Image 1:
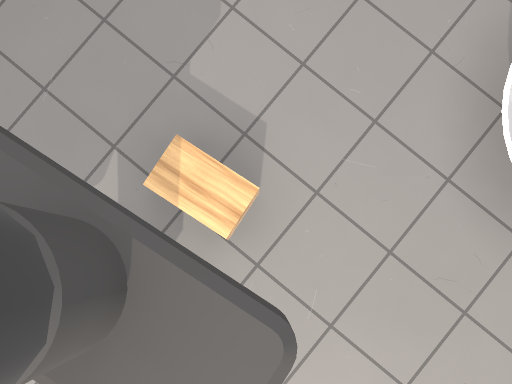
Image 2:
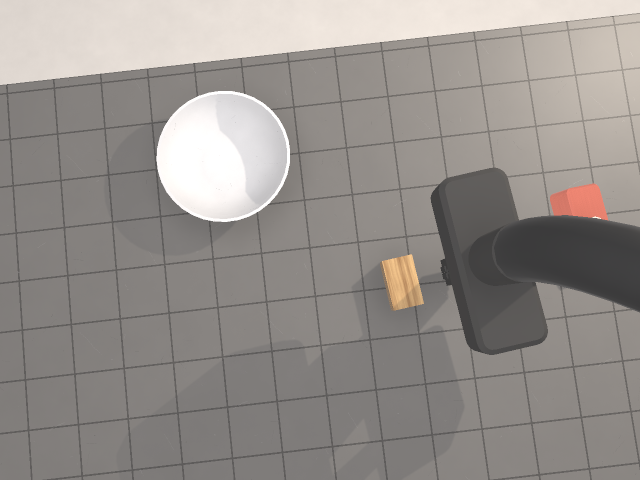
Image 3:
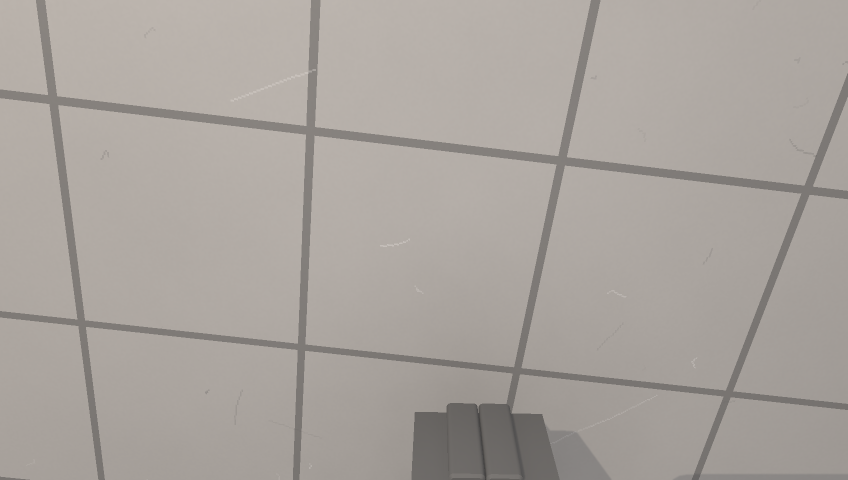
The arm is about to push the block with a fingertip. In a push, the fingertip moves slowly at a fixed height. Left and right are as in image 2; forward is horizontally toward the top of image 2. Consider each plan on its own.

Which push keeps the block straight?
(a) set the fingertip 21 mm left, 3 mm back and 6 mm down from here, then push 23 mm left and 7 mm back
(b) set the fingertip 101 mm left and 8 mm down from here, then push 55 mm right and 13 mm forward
(a)
